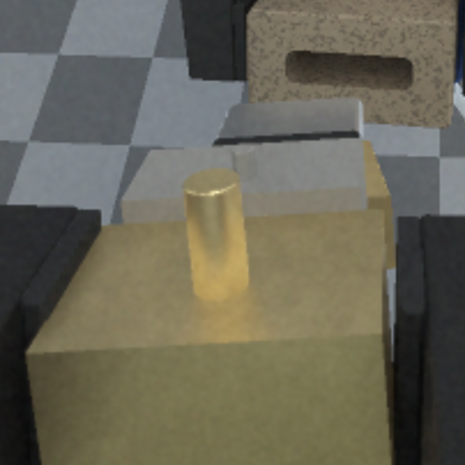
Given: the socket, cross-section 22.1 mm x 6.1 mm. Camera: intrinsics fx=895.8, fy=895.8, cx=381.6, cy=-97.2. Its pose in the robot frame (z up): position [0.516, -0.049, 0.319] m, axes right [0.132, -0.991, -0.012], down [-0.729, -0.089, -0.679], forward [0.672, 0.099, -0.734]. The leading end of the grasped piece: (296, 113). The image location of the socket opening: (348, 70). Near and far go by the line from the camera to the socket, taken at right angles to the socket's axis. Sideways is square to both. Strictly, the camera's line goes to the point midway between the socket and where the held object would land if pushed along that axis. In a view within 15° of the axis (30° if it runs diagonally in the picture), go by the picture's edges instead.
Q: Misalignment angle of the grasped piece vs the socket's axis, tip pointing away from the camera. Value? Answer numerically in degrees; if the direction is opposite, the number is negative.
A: 6
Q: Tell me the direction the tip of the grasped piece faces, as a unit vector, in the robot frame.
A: [0.78, 0.11, -0.61]
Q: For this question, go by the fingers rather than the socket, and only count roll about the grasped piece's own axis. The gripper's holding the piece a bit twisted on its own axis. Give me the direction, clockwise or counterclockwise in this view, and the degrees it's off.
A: Counterclockwise, 5°
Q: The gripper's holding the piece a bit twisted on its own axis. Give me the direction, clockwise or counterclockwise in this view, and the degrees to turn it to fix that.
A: Clockwise, 5°
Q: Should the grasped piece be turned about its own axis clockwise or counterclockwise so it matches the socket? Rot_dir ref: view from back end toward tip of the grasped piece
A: clockwise
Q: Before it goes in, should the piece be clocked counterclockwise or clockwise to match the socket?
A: clockwise
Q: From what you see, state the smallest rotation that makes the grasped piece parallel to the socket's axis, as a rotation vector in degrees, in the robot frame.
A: [-3, -4, -5]
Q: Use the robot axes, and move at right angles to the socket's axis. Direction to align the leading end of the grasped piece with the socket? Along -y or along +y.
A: -y
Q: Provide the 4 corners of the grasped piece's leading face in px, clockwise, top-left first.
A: (231, 104), (358, 96), (360, 121), (234, 129)
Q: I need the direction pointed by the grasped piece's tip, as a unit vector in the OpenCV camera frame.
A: [0.00, -0.17, 0.99]
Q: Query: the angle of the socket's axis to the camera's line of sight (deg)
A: 26
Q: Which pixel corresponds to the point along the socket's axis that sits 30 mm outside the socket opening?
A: (315, 159)
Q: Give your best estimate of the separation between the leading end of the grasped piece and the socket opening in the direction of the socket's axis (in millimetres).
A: 18.9
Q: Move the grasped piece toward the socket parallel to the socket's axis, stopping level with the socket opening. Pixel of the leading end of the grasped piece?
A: (319, 62)
